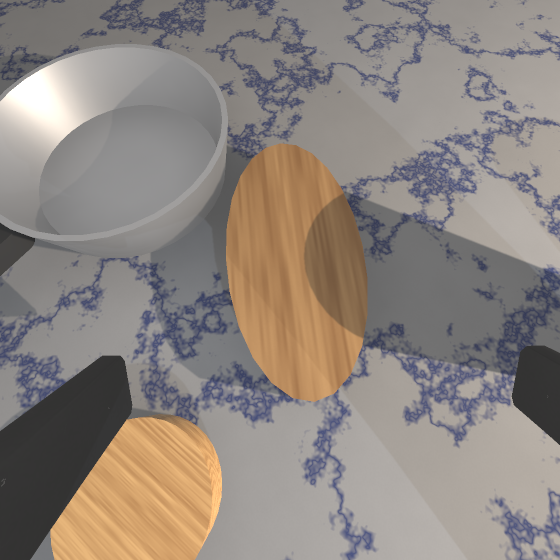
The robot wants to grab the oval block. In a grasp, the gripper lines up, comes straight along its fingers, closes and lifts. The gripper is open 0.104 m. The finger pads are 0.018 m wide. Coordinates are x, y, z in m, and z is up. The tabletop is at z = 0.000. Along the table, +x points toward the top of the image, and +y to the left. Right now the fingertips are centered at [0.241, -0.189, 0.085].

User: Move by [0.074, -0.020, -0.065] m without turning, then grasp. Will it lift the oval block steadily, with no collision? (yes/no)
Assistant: no

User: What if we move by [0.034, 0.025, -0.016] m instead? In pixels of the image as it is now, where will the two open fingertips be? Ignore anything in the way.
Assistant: [98, 283] and [387, 276]

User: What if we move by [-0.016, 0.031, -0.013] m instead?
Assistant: [37, 442] and [391, 434]

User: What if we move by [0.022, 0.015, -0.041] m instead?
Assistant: [150, 331] and [395, 326]
